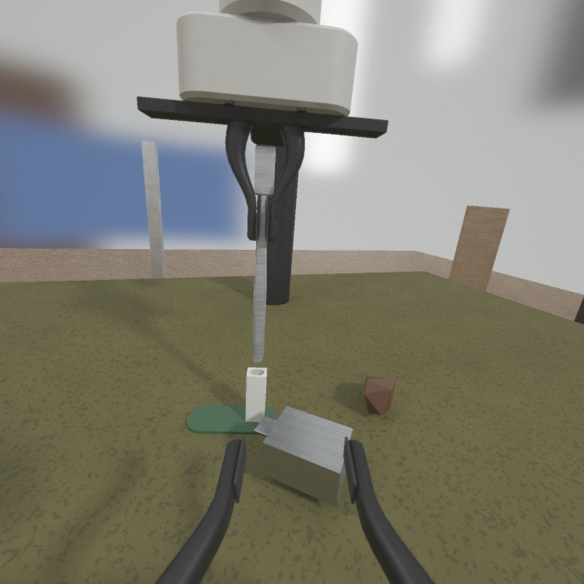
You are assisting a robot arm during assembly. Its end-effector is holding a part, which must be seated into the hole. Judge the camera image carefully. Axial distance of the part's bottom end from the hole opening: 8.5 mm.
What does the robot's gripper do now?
It's lined up and straight, so guide it straight in.
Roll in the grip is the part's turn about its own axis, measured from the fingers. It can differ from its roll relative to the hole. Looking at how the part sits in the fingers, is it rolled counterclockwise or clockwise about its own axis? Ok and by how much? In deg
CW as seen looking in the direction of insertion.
Unclear from this view: somewhere between 24° clockwise and 11° counterclockwise. A closer look or another angle would help.
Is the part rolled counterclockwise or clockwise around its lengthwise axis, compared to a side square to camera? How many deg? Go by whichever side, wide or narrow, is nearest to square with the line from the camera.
Hard to tell from this view: probably between 30° clockwise and 5° counterclockwise. I'd look again from closer, or from another side.
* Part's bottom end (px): (257,361)
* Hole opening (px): (257,372)
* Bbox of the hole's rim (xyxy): [249, 368, 264, 375]
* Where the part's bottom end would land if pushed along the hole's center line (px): (257,372)
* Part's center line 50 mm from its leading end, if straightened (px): (260,292)
